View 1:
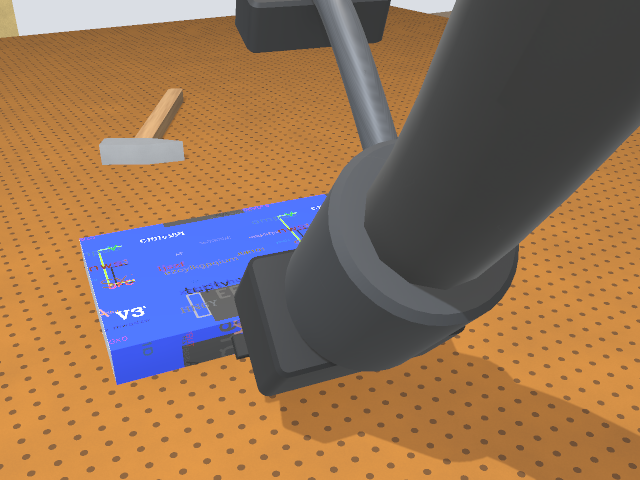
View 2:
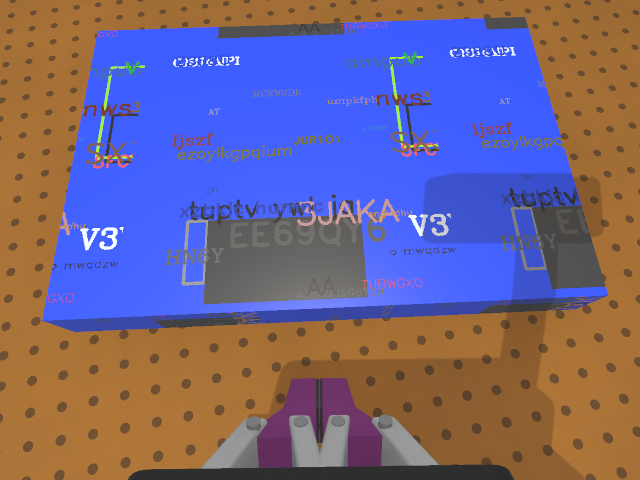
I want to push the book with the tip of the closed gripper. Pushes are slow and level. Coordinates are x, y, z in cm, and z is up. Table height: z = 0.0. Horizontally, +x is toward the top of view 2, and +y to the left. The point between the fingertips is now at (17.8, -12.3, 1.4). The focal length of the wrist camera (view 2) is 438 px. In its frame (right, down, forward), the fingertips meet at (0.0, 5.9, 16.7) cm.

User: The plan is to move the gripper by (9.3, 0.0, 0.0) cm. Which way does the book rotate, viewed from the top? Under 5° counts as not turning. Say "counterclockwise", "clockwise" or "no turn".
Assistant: no turn
